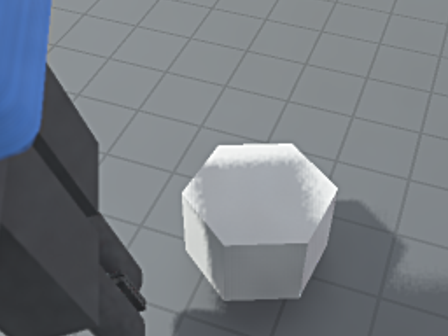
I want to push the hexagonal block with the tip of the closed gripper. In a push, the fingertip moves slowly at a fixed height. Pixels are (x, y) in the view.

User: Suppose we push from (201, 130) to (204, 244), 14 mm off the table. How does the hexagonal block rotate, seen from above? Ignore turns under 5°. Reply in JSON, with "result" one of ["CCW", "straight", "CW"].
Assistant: {"result": "CCW"}
